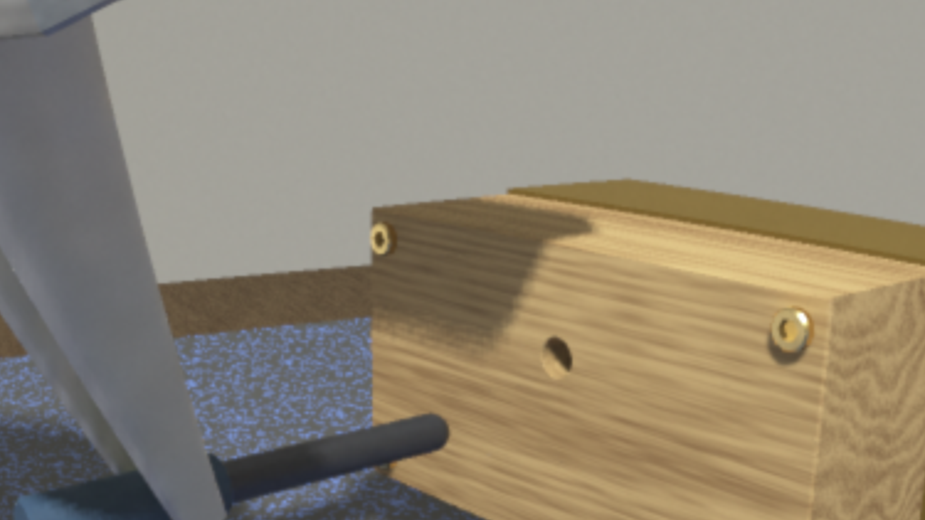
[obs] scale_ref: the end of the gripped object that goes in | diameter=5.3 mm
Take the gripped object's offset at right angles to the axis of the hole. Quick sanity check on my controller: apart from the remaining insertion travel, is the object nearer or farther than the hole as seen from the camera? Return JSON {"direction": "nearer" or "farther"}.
{"direction": "nearer"}
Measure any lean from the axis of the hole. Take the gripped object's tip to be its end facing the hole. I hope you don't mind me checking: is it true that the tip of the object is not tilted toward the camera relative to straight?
No
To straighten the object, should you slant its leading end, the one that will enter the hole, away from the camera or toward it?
away
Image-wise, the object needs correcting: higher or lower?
Higher
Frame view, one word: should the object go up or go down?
up
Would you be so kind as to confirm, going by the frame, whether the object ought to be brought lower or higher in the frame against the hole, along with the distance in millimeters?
Higher, 6.4 mm
